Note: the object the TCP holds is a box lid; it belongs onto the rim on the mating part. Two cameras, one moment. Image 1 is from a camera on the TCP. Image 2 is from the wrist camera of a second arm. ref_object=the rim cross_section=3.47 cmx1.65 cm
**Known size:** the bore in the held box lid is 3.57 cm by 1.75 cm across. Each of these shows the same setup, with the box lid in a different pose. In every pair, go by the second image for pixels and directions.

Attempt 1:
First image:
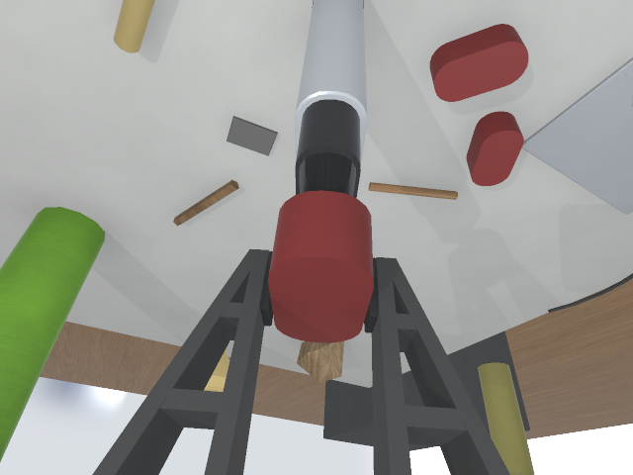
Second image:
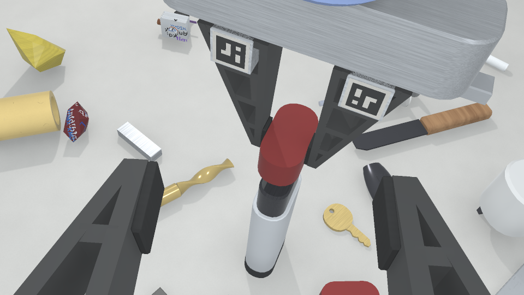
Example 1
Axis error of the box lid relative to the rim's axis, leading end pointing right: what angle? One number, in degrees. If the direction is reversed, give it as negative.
0
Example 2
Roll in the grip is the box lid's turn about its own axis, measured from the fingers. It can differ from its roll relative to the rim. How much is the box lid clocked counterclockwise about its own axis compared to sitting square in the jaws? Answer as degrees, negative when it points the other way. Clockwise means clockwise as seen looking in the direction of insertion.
0
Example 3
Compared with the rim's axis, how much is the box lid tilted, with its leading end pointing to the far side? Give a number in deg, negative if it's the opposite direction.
0
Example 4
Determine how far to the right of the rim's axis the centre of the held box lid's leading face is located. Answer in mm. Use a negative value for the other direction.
0.1
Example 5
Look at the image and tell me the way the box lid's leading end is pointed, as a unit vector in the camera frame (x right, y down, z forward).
[-0.08, 0.58, 0.81]

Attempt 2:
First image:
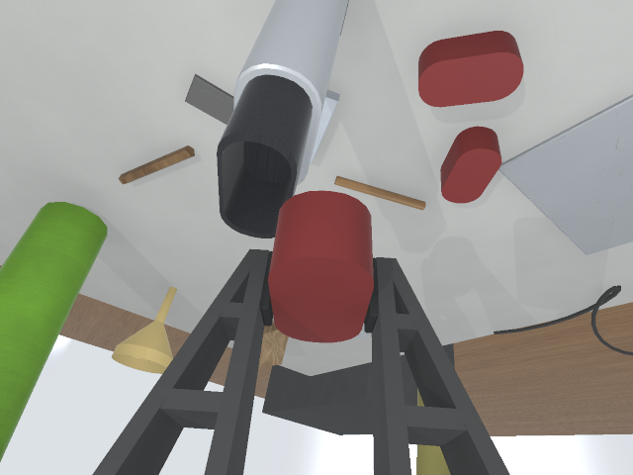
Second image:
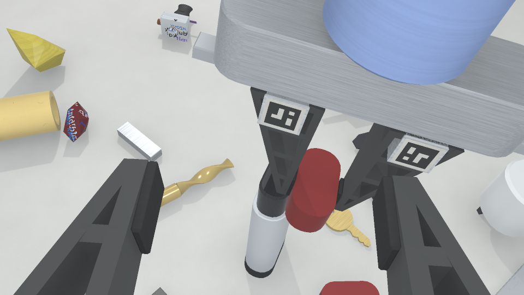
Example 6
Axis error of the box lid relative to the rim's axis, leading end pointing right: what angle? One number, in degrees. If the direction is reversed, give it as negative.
-5
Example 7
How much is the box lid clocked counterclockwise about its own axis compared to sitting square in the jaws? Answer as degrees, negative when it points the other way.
0
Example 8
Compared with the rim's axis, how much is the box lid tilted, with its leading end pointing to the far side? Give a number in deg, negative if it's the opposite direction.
-3
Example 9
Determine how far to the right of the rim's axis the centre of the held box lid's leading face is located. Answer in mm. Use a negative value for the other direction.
16.8
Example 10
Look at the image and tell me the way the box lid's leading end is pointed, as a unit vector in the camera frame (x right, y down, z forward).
[-0.18, 0.58, 0.79]
